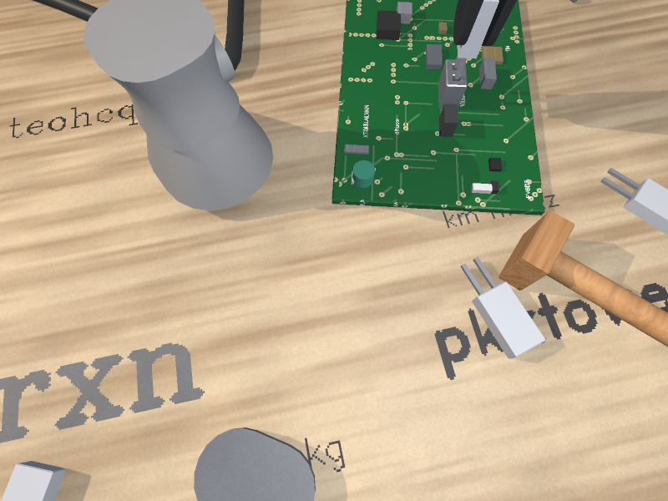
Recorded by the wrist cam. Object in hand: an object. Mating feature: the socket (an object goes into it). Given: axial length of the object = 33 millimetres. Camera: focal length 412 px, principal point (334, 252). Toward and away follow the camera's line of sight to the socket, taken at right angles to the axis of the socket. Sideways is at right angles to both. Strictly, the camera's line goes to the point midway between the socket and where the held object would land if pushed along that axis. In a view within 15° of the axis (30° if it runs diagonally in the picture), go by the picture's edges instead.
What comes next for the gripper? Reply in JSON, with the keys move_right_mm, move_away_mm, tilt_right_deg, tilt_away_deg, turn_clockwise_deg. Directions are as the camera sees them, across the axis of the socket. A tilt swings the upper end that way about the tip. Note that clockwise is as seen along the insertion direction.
{"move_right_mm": 0.0, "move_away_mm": 0.0, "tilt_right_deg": 0, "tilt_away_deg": 0, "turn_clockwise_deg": 0}

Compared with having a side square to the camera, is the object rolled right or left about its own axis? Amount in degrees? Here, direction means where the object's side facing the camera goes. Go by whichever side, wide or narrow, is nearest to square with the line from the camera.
right, 18°

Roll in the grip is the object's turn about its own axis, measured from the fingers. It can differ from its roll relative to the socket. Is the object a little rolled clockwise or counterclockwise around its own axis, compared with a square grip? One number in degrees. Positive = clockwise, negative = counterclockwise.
0
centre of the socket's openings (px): (456, 72)
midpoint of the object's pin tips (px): (456, 71)
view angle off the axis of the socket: 46°
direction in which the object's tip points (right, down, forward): [0.01, 0.34, 0.94]
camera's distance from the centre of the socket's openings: 17.0 cm
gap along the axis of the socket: 0 mm
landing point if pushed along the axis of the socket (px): (456, 72)
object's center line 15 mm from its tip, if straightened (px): (469, 37)
